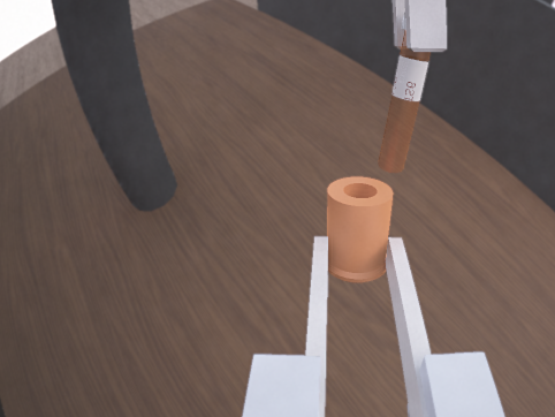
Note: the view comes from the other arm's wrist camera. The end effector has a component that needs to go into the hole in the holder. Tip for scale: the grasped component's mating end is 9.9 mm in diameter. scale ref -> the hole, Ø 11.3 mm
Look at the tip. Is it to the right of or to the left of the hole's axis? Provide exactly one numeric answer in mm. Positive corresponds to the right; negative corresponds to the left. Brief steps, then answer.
Tip at [390, 167], hole at [360, 190]
Gap along the axis ≈ 0.7 mm
Pushed straight in, it lands at [390, 169]
Its miss has a component of 27.9 px to the right
Scale that way ≈ 2.8 px/mm
Offset = 27.9 / 2.8 = 10.0 mm
=> +10.0
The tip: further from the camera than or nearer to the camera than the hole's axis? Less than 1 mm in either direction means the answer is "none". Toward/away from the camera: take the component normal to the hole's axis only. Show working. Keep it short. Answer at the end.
Tip at [390, 167], hole at [360, 190]
Gap along the axis ≈ 0.7 mm
Pushed straight in, it lands at [390, 169]
Its miss has a component of 23.5 px further from the camera
Scale that way ≈ 1.16 px/mm
Offset = 23.5 / 1.16 = 20.3 mm
=> Further
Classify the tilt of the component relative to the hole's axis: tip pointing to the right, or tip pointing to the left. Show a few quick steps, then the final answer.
Tip at [390, 167]
30 mm back along its center line: [407, 92]
If it were straight, that would be at [396, 90]
The difference has a component of 10.4 px to the right
At about 2.87 px/mm, that's 10.4 / 2.87 = 3.6 mm
Its back end leans asin(3.6 / 30) = 7° that way, so its tip points to the left
=> Left
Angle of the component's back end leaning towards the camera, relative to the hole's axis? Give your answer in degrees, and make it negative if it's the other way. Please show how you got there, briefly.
Tip at [390, 167]
30 mm back along its center line: [407, 92]
If it were straight, that would be at [396, 90]
The difference has a component of 0.5 px nearer to the camera
At about 0.52 px/mm, that's 0.5 / 0.52 = 1.0 mm
Its back end leans asin(1.0 / 30) = 2° that way, so its tip points further from the camera
=> +2
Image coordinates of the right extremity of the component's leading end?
[401, 169]
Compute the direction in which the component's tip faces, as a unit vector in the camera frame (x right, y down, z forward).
[-0.12, 0.77, 0.63]
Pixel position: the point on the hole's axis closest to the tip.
[360, 188]
